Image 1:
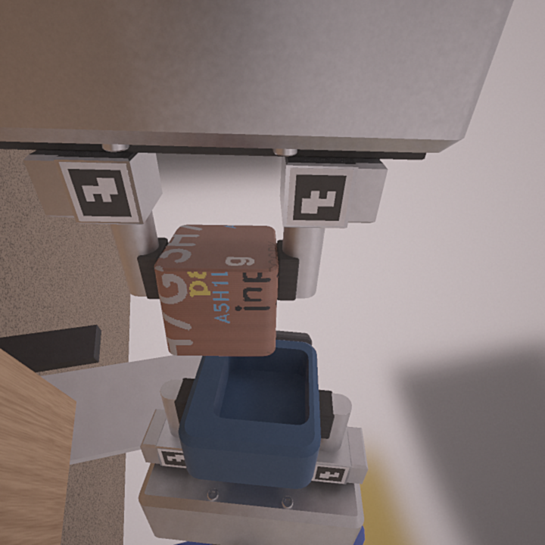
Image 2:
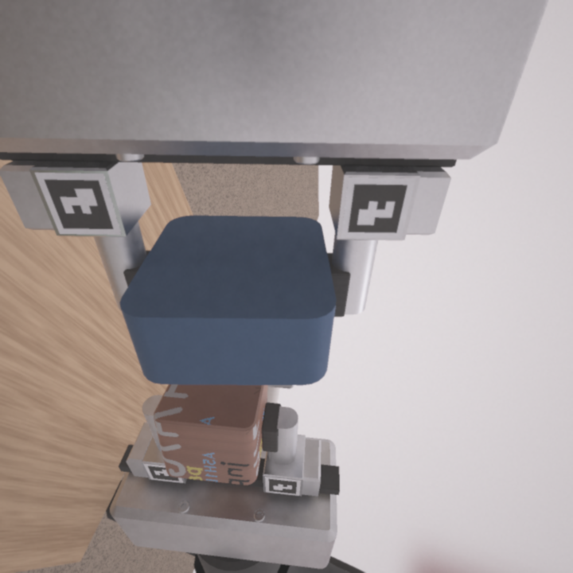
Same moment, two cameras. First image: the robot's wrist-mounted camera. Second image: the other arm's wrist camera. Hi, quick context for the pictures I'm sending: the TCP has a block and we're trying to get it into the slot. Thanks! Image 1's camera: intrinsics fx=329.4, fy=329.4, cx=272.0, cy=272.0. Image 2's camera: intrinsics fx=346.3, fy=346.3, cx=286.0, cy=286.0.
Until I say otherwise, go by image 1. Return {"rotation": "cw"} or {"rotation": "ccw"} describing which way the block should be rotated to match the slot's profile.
{"rotation": "cw"}

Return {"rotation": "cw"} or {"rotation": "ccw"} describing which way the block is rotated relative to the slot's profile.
{"rotation": "ccw"}

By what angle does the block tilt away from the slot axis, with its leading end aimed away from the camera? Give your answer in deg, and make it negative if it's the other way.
-6

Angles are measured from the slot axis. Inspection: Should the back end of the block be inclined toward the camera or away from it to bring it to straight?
The back end should be inclined 6° toward the camera.

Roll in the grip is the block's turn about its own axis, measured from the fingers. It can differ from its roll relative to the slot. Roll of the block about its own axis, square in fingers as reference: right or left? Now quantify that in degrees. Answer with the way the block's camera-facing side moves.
0°

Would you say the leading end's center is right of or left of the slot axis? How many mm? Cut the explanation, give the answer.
left, 14.3 mm

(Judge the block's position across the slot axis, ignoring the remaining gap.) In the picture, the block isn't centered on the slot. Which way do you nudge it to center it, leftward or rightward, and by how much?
Rightward, 14.3 mm

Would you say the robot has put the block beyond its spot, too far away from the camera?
Yes

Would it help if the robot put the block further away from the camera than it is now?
No
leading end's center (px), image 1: [226, 323]
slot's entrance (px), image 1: [264, 380]
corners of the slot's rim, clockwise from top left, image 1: [228, 343], [308, 350], [309, 426], [210, 417]
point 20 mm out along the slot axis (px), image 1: [265, 345]
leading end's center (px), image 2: [215, 385]
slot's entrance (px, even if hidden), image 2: [253, 326]
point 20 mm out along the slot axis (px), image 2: [255, 367]
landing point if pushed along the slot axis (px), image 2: [206, 329]
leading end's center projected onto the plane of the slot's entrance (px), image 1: [229, 373]
